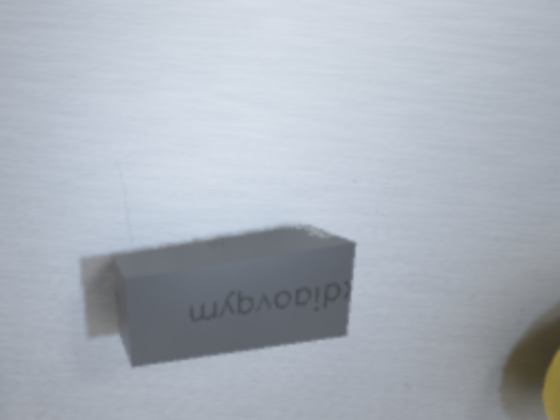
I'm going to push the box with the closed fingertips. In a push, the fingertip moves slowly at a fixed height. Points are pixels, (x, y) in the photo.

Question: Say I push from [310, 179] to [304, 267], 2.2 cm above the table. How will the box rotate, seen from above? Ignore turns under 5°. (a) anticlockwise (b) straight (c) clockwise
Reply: c
